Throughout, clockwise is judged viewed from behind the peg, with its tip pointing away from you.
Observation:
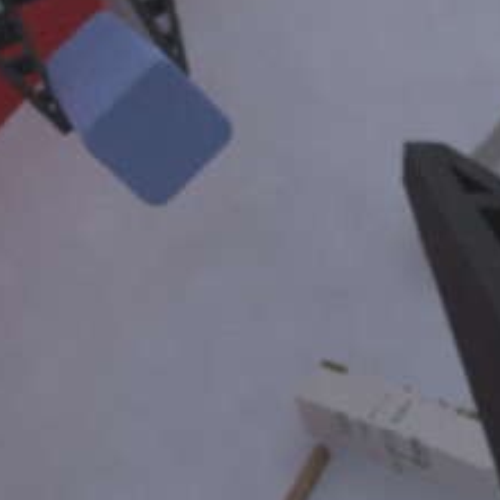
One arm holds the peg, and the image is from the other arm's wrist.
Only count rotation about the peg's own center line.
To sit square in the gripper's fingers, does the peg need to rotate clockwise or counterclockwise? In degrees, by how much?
19.8° counterclockwise

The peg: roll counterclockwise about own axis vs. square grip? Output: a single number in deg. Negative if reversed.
-19.8
